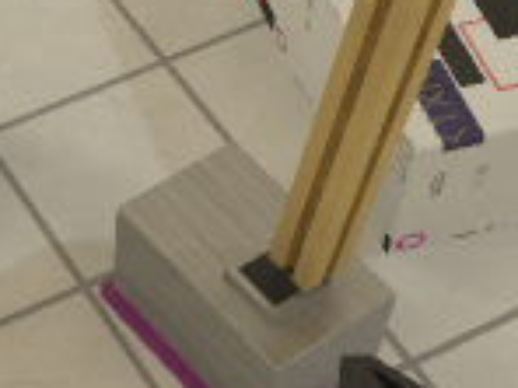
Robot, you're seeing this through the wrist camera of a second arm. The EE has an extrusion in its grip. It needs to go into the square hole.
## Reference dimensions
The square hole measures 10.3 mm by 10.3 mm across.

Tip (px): [306, 263]
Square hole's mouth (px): [277, 274]
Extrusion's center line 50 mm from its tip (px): [386, 51]
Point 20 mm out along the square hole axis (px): [292, 203]
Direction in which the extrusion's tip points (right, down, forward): [-0.07, 0.61, 0.79]
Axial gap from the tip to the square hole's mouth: 0.8 mm
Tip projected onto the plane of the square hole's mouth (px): [306, 266]
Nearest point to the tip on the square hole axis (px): [278, 271]

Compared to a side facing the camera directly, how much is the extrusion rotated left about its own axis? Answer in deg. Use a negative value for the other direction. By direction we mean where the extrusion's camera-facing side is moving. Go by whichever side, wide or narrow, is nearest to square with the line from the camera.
+32.8

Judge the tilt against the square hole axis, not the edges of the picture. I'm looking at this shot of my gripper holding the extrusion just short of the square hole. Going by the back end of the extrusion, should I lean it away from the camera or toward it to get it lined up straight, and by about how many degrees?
Toward the camera, 5.0°

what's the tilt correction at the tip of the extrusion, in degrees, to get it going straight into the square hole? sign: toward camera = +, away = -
-5.0°

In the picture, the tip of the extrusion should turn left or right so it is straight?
right

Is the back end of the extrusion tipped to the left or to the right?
right
